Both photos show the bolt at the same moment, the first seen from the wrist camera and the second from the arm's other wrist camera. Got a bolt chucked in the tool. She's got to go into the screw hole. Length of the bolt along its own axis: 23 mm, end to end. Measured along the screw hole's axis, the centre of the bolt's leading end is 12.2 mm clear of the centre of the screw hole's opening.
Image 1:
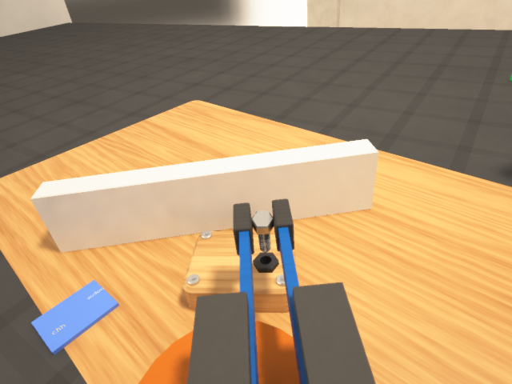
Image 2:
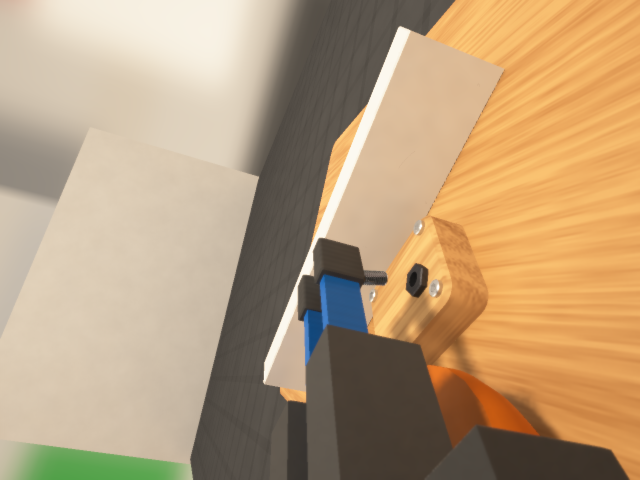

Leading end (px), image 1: [265, 247]
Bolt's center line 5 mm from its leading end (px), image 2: [371, 277]
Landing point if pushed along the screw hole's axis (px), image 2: [416, 286]
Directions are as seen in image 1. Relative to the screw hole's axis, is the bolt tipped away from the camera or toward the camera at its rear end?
Toward
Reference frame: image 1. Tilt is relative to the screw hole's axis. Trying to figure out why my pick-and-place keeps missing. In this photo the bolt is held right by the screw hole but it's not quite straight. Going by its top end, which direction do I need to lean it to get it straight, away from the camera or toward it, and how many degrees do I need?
Away from the camera, 17.5°
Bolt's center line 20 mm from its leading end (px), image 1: [262, 222]
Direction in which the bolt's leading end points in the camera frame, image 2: [0.88, 0.07, 0.47]
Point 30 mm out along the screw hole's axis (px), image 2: [332, 258]
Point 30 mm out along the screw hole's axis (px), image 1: [260, 208]
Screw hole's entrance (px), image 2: [413, 279]
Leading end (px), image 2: [383, 278]
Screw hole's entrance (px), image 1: [265, 260]
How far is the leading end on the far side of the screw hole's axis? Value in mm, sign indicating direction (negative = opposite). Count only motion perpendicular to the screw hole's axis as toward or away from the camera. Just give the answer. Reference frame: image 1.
-4.5
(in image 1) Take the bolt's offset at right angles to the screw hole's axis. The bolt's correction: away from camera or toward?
Away from the camera.
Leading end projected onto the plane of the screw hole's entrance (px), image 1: [267, 267]
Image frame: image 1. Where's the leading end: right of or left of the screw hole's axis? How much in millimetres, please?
Right, 0.4 mm
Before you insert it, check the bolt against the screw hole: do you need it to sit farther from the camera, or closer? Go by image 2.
Farther
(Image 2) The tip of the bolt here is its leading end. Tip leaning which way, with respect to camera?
Away from the camera.
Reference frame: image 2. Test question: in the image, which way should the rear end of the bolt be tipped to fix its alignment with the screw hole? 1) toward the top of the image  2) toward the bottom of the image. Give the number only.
1
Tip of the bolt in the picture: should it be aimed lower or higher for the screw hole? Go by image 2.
lower
